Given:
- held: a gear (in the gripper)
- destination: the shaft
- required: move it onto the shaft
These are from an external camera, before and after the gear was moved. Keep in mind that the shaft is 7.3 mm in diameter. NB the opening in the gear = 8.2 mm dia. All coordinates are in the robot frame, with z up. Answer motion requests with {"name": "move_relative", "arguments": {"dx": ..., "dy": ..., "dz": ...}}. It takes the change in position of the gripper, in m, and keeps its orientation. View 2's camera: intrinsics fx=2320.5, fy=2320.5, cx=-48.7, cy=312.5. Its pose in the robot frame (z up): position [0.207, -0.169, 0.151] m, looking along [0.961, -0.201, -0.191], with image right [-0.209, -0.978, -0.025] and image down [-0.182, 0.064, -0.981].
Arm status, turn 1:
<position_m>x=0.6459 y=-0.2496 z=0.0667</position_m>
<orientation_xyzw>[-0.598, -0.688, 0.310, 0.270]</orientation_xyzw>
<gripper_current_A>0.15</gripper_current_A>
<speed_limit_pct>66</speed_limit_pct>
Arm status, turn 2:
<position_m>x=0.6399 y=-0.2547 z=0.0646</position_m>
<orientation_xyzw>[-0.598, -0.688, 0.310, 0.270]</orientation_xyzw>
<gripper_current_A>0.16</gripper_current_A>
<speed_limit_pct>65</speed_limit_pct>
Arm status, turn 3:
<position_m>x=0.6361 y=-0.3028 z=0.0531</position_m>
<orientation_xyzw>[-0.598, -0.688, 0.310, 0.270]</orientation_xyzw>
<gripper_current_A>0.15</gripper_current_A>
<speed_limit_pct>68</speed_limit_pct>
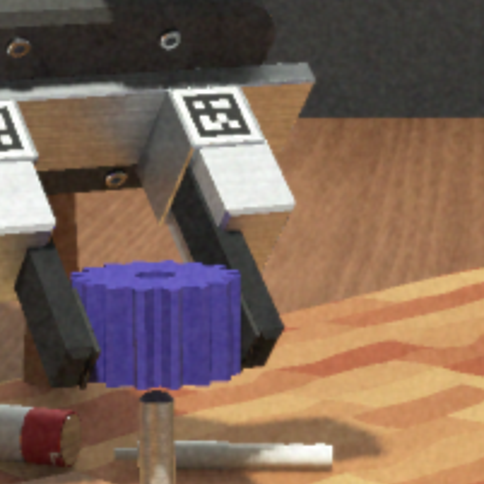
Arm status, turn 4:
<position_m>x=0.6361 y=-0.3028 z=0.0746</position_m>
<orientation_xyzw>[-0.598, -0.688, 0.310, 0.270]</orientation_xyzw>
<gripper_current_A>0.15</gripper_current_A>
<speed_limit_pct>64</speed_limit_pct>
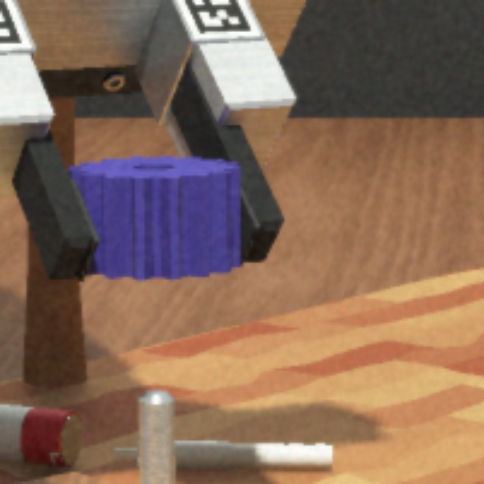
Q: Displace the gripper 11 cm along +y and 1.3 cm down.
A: {"name": "move_relative", "arguments": {"dx": 0.0000, "dy": 0.1100, "dz": -0.0130}}
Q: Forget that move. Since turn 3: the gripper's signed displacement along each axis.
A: x=0.0000 y=0.0000 z=0.0215
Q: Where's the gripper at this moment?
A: x=0.6361 y=-0.3028 z=0.0746
